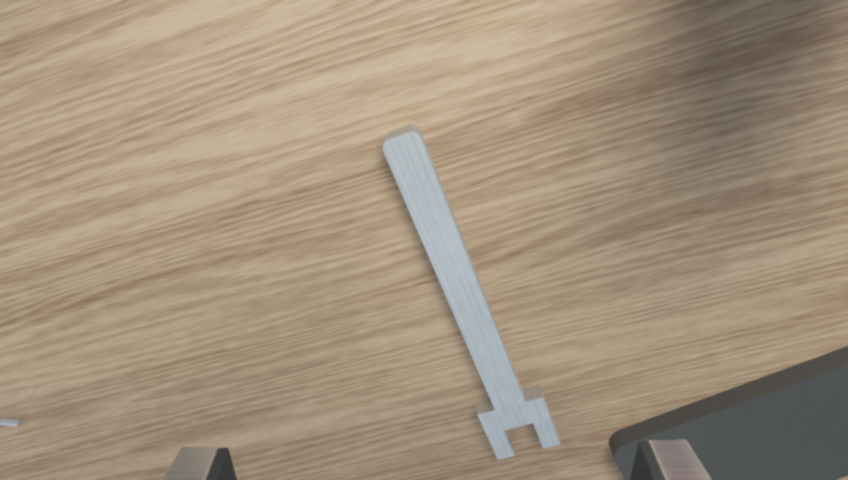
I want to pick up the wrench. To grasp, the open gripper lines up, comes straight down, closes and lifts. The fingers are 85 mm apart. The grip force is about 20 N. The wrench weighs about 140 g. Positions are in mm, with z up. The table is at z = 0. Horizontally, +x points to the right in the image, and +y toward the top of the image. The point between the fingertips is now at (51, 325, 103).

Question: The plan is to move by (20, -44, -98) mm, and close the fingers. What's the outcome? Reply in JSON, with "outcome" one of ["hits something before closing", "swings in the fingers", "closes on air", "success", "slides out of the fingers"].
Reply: {"outcome": "success"}

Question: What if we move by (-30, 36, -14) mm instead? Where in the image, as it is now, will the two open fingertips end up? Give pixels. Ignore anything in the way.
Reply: (80, 290) and (494, 283)
